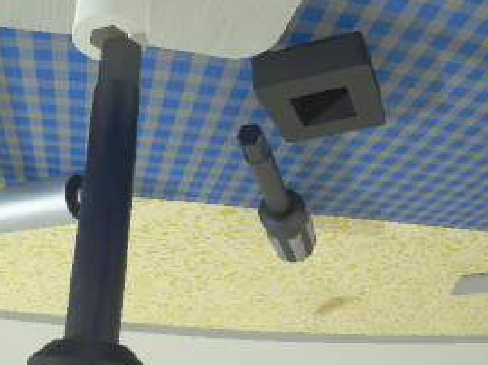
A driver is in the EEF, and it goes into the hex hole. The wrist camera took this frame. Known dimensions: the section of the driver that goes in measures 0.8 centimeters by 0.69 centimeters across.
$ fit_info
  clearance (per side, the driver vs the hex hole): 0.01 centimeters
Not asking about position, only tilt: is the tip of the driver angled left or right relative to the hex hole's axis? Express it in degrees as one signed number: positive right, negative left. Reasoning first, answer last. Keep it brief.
Tip at (121, 47)
50 mm back along its center line: (93, 323)
If it were straight, that would be at (96, 325)
The difference has a component of 3.6 px left
At about 6.91 px/mm, that's 3.6 / 6.91 = 0.5 mm
Its back end leans asin(0.5 / 50) = 1° that way, so its tip points right
Answer: 1
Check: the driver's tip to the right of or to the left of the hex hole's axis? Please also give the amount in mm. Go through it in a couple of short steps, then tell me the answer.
Tip at (121, 47), hex hole at (110, 39)
Gap along the axis ≈ 1.5 mm
Pushed straight in, it lands at (121, 41)
Its miss has a component of 12.0 px right
Scale that way ≈ 5.45 px/mm
Offset = 12.0 / 5.45 = 2.2 mm
Answer: right, 2.2 mm
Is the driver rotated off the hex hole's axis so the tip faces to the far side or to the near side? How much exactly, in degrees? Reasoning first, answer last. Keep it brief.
If it were straight, the driver would be seen about 52° from end-on
It's seen about 51° from end-on
Its back end leans 52 - 51 = 1° to the near side, so its tip points to the far side
Answer: far side, 1°
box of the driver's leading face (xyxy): [104, 36, 138, 58]
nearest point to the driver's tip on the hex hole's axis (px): (109, 45)
